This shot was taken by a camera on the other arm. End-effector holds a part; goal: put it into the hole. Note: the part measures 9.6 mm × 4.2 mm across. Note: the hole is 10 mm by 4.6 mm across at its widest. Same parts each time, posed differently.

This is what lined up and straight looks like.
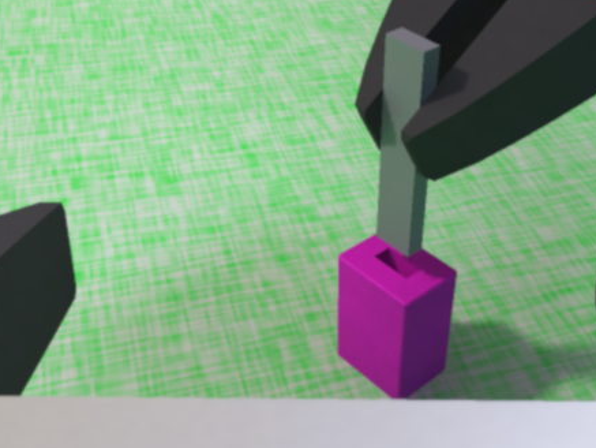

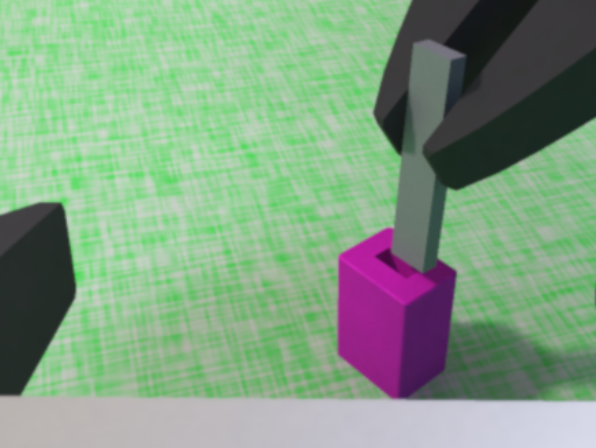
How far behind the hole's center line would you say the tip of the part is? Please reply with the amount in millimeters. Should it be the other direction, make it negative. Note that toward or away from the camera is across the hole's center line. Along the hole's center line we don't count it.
-2.1

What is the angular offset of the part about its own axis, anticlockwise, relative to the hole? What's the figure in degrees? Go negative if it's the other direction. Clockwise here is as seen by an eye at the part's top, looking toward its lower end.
-2
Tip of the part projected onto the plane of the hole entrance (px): x=412, y=270

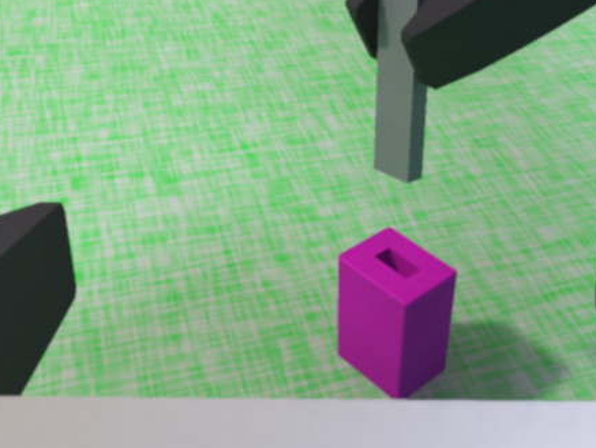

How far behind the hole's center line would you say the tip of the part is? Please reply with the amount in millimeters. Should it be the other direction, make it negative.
1.2

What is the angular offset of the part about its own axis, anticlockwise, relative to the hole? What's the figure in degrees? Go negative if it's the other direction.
0
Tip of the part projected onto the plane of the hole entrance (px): x=392, y=258

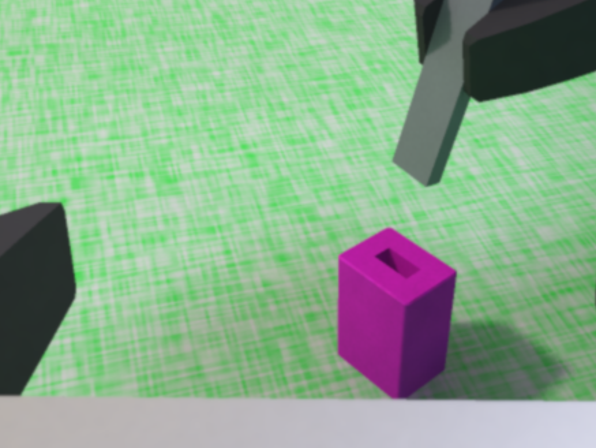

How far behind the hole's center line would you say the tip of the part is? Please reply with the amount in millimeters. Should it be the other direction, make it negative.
-2.9

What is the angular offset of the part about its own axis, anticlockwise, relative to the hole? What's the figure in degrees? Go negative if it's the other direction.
0
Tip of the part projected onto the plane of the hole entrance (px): x=407, y=272

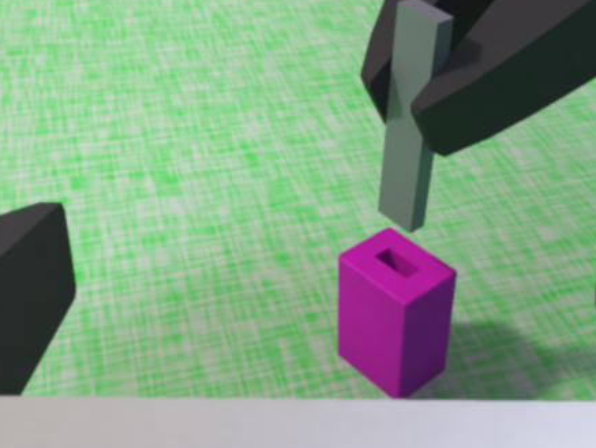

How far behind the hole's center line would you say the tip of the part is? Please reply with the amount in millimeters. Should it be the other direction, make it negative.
0.1

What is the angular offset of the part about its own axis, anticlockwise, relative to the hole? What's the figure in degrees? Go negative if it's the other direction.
0
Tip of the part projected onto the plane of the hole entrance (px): x=397, y=262

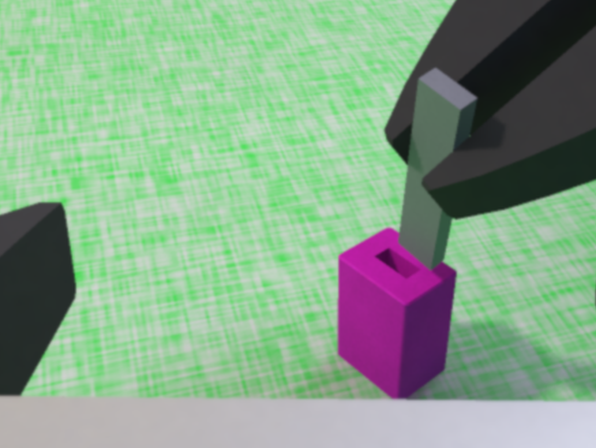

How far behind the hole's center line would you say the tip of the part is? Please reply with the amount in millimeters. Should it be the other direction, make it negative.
-2.9

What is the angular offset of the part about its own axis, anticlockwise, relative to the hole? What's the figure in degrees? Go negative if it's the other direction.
1
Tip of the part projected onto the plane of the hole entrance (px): x=418, y=273

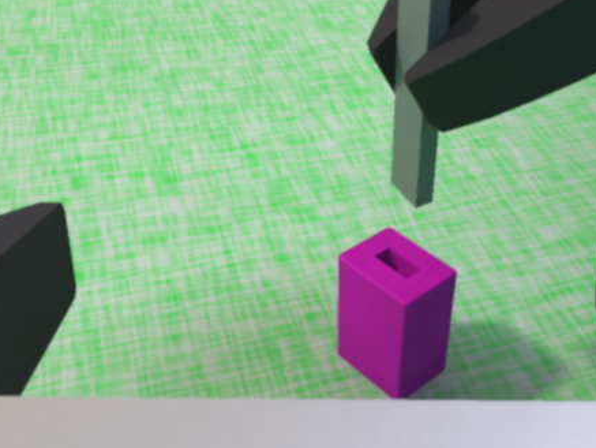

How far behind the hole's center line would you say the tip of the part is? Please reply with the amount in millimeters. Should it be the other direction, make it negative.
2.3

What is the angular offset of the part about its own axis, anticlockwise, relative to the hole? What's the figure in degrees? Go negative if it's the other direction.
-13
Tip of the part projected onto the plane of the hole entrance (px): x=406, y=256

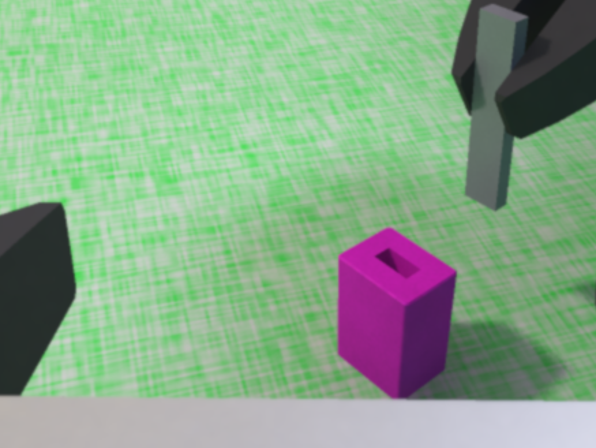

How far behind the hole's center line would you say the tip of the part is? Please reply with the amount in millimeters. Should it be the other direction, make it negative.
26.1

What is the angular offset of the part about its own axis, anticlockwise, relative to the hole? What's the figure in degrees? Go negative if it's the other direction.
0
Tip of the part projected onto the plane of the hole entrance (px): x=484, y=202
